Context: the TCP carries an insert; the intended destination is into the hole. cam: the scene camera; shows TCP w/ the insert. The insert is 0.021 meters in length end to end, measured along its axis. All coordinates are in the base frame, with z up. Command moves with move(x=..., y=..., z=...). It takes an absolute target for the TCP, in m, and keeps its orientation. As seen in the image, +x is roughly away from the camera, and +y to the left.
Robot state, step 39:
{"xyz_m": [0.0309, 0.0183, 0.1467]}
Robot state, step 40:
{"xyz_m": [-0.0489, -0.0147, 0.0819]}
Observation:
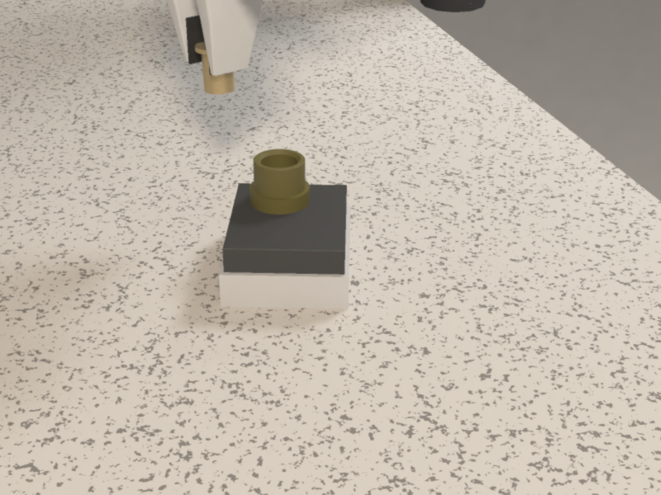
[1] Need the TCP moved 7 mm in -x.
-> move(x=-0.0559, y=-0.0147, z=0.0819)
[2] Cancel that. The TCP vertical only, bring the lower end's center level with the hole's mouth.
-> move(x=-0.0489, y=-0.0147, z=0.0600)
